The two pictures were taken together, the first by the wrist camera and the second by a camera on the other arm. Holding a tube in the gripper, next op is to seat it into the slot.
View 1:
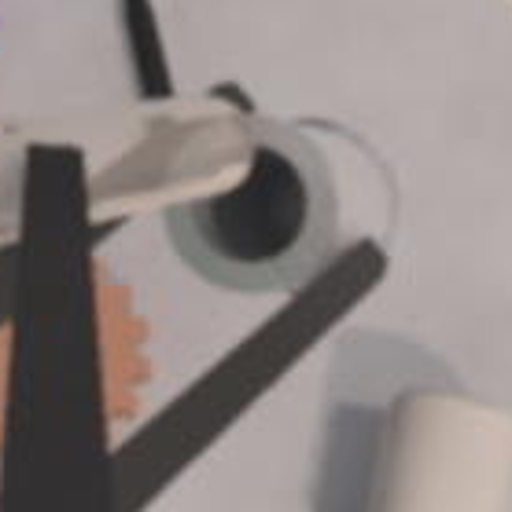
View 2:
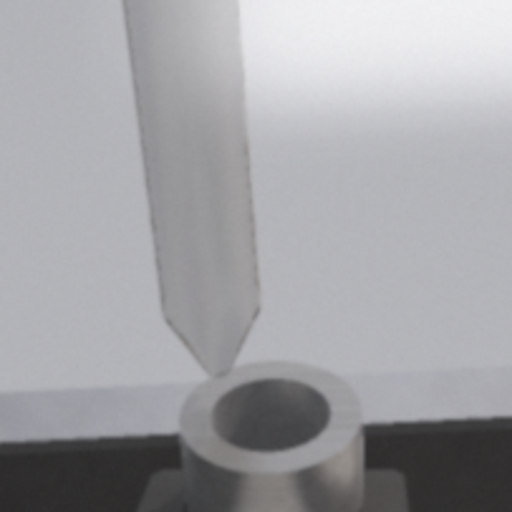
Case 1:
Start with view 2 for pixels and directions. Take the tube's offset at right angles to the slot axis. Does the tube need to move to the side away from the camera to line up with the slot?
No
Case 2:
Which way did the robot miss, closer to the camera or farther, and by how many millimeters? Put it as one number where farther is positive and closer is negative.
+4.1 mm
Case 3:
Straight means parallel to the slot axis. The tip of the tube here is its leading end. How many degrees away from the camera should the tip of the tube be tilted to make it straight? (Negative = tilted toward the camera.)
-7.8°
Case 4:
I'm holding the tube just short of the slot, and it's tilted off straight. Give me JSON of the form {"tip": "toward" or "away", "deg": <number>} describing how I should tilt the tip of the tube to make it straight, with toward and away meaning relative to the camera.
{"tip": "toward", "deg": 7.8}
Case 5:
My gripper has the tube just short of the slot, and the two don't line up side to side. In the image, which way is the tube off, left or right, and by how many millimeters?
Left, 5.4 mm
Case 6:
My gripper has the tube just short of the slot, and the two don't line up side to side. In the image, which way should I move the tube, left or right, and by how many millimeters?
Right, 5.4 mm
